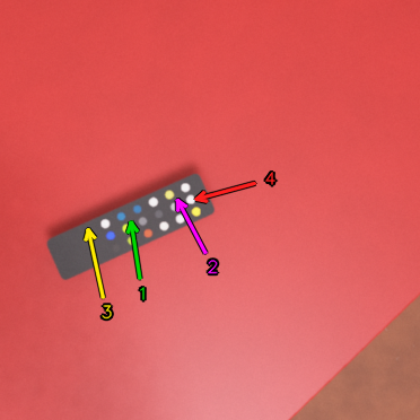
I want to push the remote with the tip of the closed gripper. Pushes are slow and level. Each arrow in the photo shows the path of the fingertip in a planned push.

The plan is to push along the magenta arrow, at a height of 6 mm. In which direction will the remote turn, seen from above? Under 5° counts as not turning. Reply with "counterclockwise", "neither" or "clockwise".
counterclockwise

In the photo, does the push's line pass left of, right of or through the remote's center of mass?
Right of it
